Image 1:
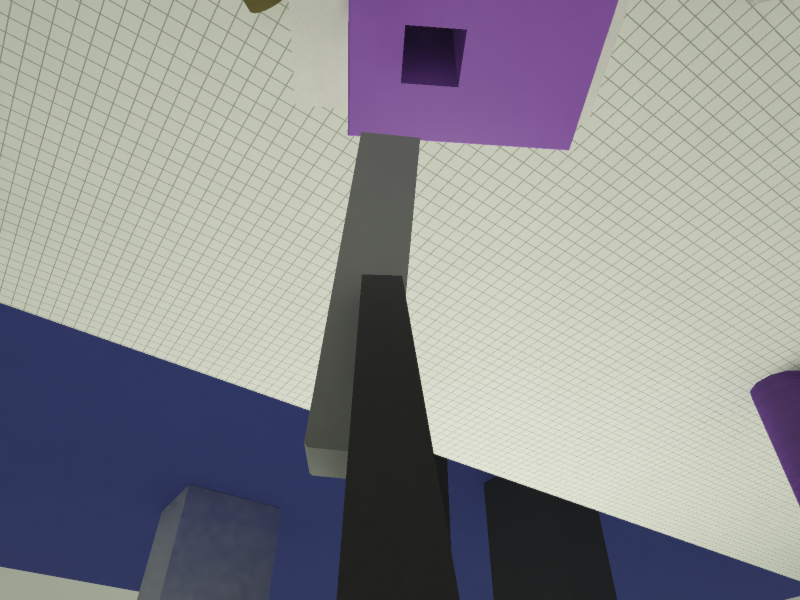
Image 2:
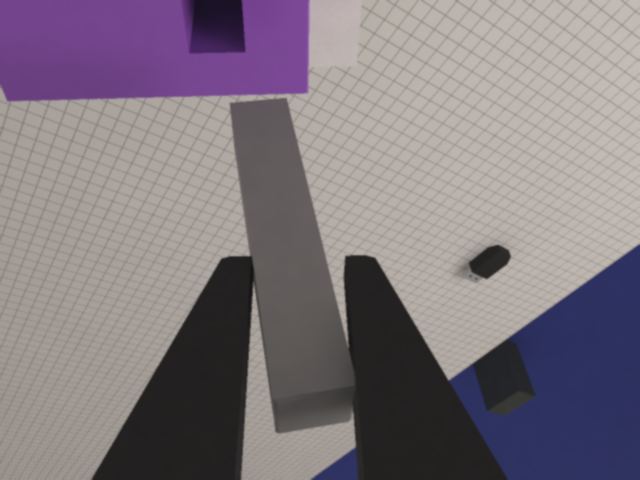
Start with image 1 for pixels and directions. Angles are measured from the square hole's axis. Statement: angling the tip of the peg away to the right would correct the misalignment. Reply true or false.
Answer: false
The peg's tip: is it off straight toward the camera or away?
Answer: Toward, by 5.4°.
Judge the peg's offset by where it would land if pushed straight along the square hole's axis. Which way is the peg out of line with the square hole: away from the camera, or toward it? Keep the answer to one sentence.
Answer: It is out of line away from the camera.
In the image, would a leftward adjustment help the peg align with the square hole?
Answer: No
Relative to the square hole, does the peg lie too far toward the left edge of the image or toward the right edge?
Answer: It lies too far toward the left edge.
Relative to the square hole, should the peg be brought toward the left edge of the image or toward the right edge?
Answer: It should be brought toward the right edge.
